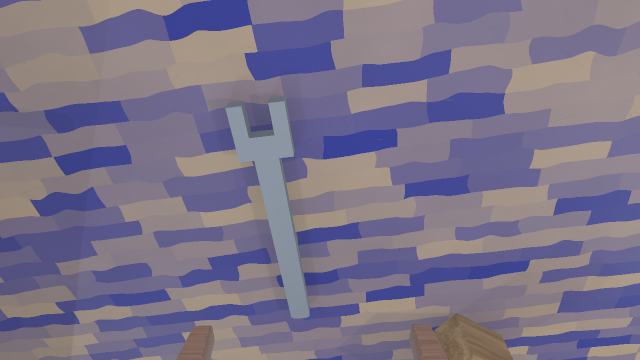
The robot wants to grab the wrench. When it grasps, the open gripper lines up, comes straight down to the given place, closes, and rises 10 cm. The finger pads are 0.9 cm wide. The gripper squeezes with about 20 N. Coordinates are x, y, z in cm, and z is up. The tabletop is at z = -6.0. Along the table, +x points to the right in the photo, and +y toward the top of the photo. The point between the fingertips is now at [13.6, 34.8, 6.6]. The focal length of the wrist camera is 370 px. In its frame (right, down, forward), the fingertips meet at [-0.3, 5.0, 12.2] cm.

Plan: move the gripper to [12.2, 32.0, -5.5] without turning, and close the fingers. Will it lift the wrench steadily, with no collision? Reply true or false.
true

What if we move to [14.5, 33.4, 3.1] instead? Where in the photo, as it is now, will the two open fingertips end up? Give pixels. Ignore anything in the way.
[259, 282] and [410, 281]

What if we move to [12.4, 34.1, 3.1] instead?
[207, 270] and [362, 269]
